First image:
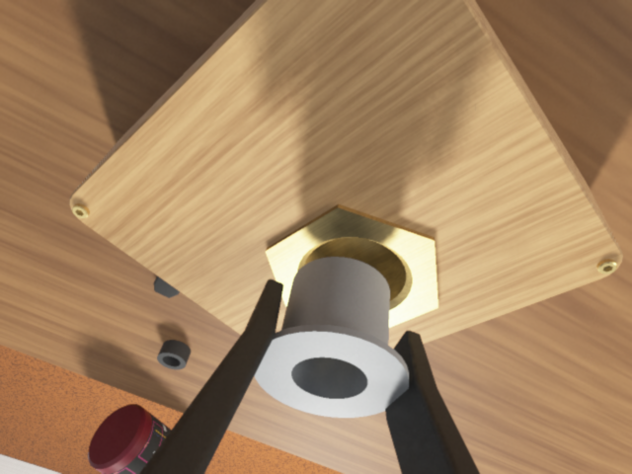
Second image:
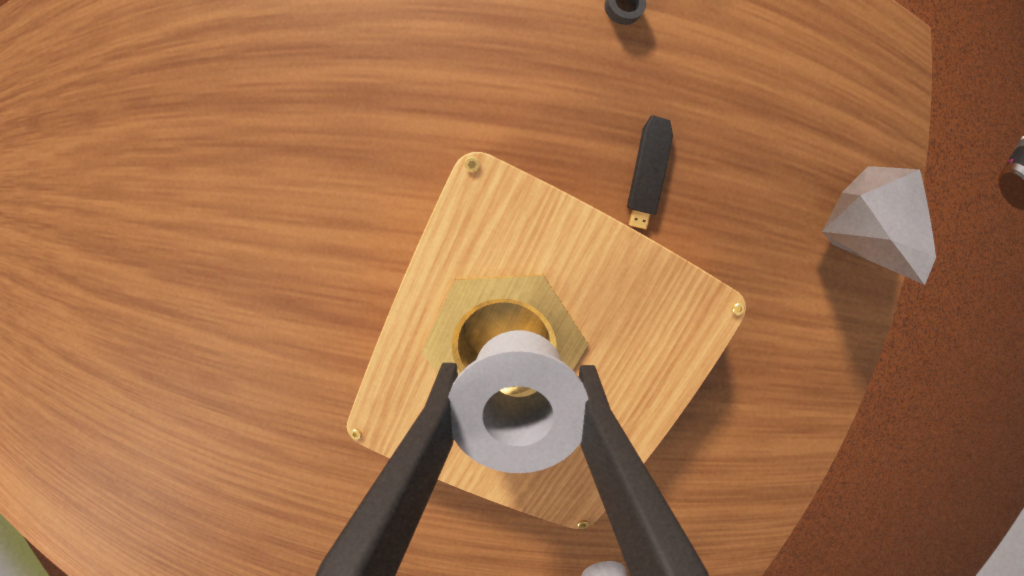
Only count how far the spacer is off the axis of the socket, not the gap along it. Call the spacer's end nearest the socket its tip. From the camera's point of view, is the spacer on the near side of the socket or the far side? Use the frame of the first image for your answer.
The near side.
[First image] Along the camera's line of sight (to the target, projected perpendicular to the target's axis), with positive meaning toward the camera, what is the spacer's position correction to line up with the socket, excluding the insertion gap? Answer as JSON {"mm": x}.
{"mm": -5}
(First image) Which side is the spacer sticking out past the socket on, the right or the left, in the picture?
left
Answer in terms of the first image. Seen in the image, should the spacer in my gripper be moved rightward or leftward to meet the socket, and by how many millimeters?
Rightward, 4 mm
